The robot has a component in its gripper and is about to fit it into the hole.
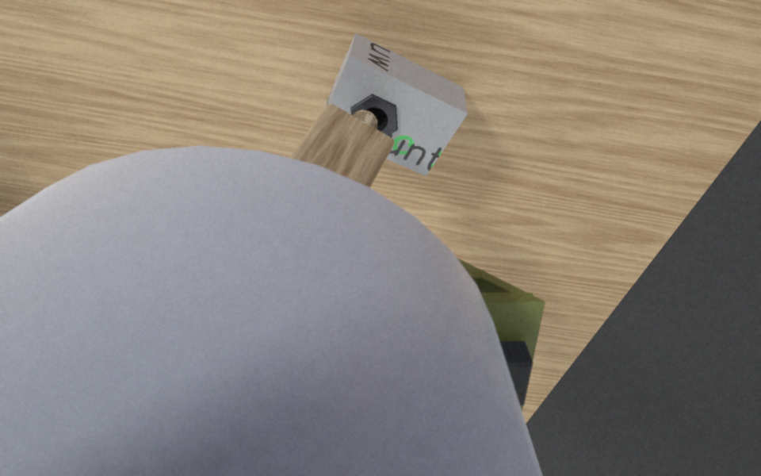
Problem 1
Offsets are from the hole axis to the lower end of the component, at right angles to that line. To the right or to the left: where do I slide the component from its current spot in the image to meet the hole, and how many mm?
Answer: To the right, 3.3 mm
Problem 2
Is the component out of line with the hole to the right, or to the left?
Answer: left
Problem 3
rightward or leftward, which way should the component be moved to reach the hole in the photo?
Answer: rightward
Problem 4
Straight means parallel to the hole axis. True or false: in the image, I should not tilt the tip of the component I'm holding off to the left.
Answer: False
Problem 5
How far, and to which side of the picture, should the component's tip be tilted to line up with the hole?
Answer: 11° to the left
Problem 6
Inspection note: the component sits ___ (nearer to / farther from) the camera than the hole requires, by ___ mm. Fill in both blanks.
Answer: Nearer to, 3.2 mm
